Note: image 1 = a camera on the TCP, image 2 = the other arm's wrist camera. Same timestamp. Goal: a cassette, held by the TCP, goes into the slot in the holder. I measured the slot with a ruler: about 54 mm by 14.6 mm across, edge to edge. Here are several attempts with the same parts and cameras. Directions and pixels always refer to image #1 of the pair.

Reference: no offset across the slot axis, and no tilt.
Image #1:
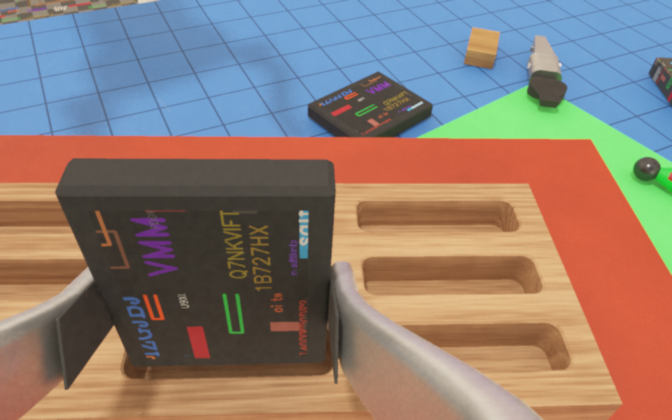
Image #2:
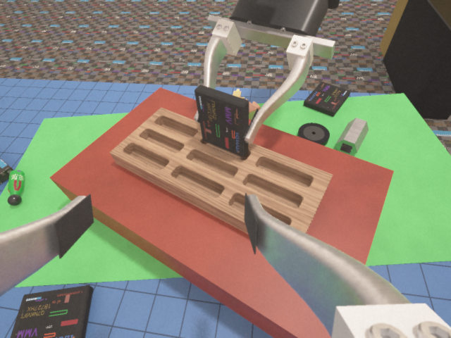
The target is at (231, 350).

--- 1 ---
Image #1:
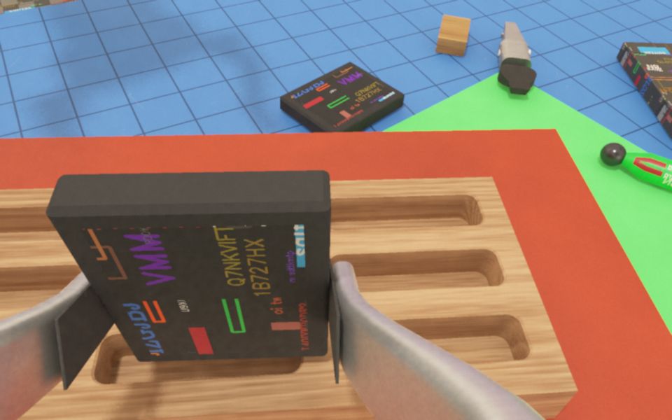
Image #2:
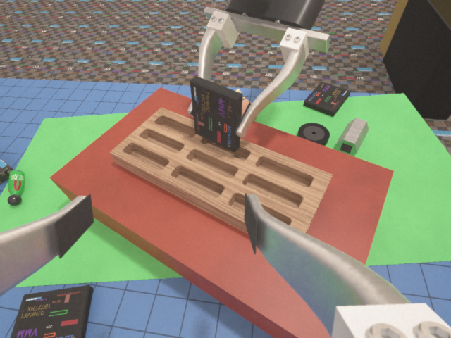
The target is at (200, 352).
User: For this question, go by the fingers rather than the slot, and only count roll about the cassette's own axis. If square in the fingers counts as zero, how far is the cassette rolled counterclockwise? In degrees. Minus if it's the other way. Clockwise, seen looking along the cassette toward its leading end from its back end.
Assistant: 0
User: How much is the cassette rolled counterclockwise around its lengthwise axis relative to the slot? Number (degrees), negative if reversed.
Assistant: -2
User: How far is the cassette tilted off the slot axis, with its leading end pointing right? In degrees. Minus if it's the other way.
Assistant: 3
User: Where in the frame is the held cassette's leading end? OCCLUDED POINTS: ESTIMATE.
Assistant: (234, 343)

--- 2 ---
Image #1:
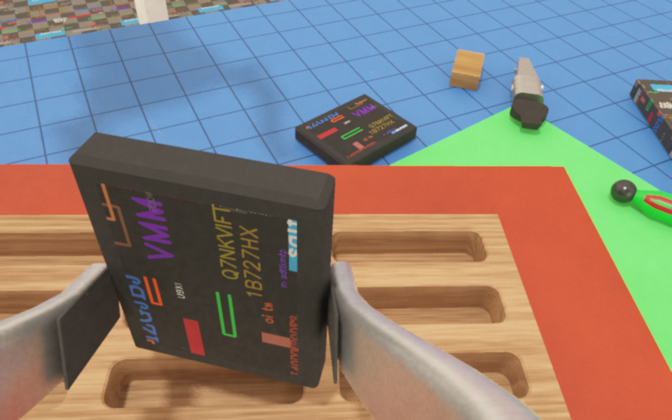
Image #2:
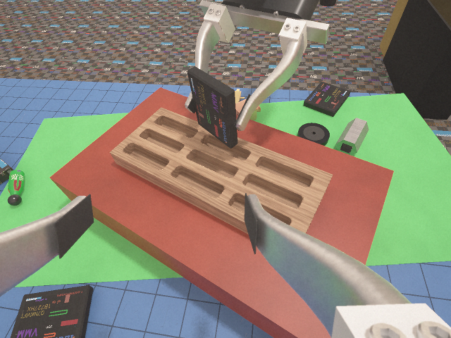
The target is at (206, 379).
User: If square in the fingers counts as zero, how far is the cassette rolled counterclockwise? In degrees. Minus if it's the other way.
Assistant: -16
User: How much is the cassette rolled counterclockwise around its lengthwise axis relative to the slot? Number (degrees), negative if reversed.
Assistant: -16
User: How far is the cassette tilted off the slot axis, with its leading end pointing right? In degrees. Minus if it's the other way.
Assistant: -1
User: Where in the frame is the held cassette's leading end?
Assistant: (230, 353)

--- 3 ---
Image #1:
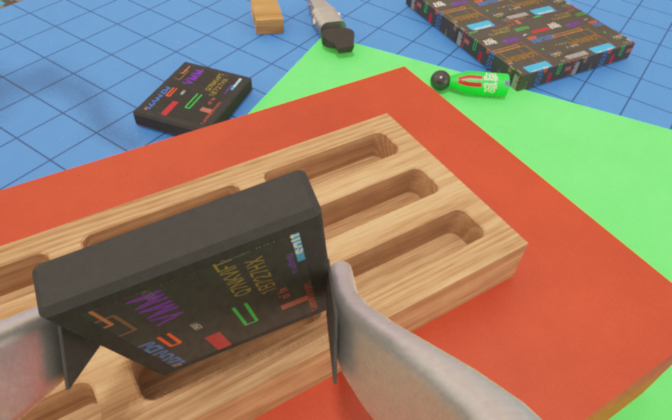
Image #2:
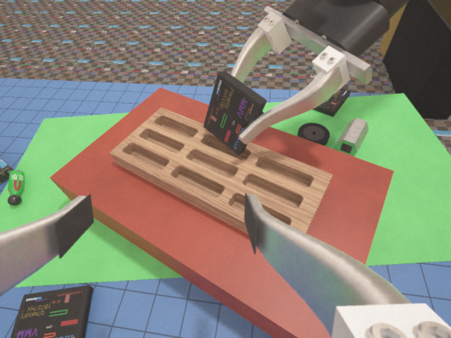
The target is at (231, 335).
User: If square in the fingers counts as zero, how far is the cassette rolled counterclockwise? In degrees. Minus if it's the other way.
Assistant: 20
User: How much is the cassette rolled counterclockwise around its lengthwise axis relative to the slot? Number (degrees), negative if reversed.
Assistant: -10
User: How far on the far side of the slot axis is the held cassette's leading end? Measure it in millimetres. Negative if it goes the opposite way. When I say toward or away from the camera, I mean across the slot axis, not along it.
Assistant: -1.2
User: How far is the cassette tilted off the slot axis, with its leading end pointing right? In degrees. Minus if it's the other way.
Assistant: 9
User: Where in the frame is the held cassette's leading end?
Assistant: (245, 325)

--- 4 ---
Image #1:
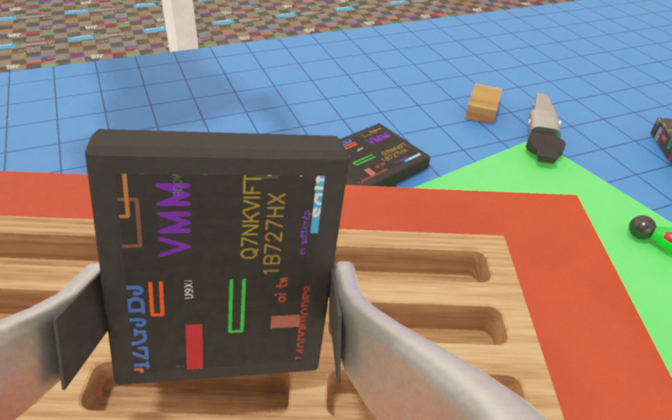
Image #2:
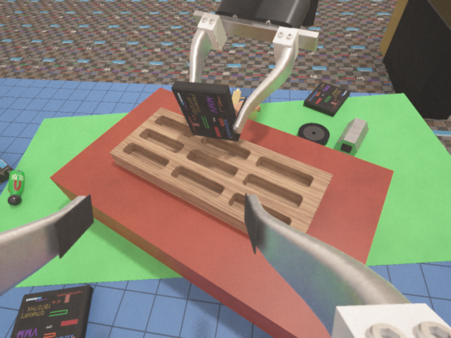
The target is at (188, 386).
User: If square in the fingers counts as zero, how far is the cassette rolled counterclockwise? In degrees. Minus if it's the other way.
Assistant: 8
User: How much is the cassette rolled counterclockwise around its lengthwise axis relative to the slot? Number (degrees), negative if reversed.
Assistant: 11
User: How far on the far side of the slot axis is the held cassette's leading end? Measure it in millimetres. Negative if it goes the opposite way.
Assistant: -3.6
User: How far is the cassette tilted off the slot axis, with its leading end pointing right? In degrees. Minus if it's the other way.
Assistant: -7
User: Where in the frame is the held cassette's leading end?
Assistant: (220, 365)
